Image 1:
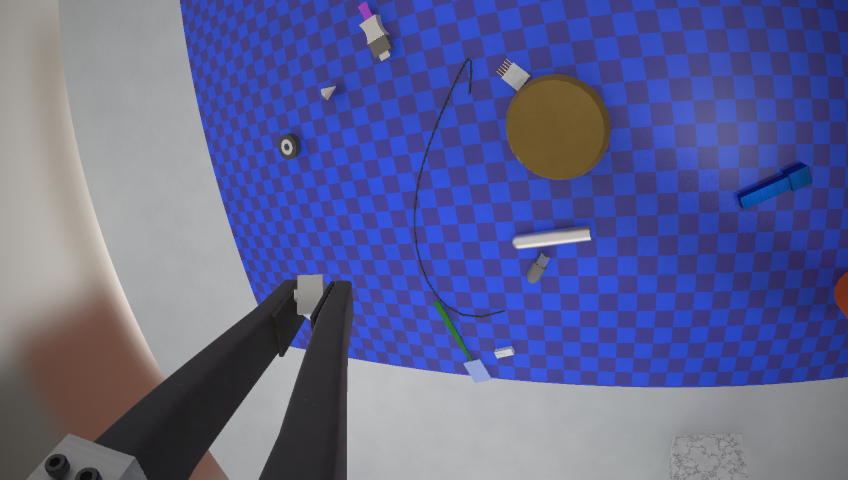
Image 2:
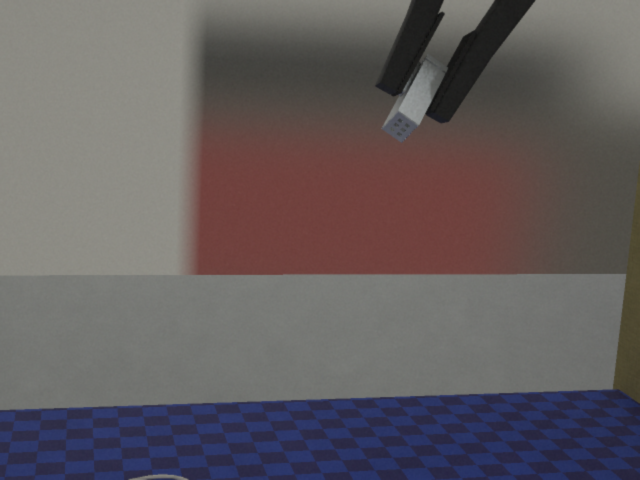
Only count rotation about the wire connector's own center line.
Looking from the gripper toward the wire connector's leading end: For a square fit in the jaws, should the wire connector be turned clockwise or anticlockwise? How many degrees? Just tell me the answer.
clockwise, 4°
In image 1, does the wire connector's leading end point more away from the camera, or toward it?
away
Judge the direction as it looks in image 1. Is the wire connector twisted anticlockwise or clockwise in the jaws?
anticlockwise
